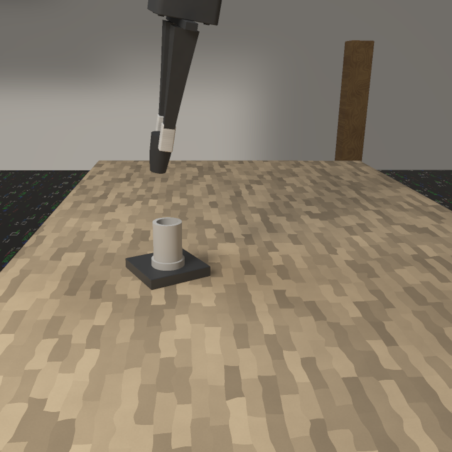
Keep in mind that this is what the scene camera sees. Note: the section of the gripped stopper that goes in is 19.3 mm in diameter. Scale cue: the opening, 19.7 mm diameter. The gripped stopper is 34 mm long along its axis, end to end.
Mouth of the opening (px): (167, 221)
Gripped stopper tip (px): (157, 170)
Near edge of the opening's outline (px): (167, 224)
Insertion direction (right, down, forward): [-0.02, 0.95, 0.31]
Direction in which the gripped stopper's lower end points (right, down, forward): [-0.18, 0.90, 0.40]
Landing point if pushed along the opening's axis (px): (159, 216)

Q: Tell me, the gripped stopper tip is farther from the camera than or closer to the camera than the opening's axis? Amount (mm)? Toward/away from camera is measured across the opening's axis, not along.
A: Unclear from this view: somewhere between 10.0 mm farther and 23.0 mm farther. I'd look again from closer, or from another side.

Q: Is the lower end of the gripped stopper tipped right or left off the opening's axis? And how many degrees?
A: Left, 9 degrees

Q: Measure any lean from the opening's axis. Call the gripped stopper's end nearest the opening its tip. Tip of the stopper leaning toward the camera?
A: No
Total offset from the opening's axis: 17.7 mm
